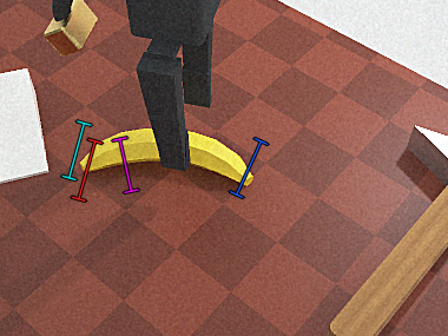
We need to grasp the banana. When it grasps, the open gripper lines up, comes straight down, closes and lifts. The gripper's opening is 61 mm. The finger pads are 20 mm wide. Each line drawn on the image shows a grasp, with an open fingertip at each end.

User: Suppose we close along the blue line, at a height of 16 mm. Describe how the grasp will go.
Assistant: It slips out of the fingers as they lift.
